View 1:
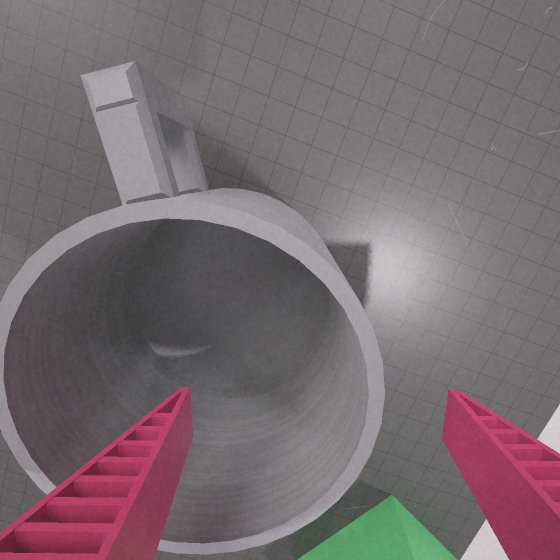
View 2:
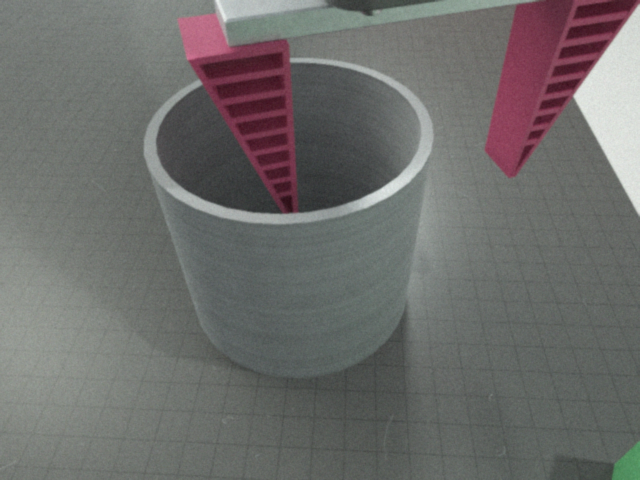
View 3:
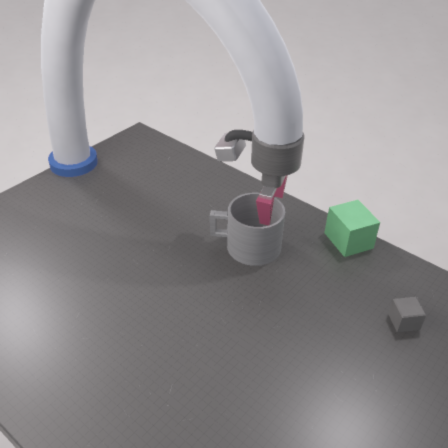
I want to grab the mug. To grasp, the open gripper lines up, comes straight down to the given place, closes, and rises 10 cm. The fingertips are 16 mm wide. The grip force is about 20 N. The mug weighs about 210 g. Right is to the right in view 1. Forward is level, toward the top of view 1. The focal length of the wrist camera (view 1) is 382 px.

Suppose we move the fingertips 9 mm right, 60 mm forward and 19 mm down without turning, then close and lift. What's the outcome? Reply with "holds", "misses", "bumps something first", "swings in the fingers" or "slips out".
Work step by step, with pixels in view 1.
Open fingertips: (227, 186) and (476, 187)
Their height above the table: 38 mm
Way in: a finger hits the mug at (186, 202).
Answer: bumps something first
